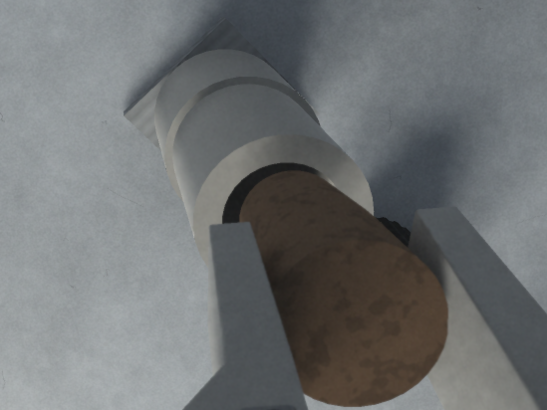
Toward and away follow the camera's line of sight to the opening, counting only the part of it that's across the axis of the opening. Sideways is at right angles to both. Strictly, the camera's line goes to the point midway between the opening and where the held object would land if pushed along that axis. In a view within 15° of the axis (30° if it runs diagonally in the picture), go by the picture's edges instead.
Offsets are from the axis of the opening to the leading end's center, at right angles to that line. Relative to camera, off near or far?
Near

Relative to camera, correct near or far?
Far

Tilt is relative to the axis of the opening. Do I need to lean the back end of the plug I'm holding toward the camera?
No.

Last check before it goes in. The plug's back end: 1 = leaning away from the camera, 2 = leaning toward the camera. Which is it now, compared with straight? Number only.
2
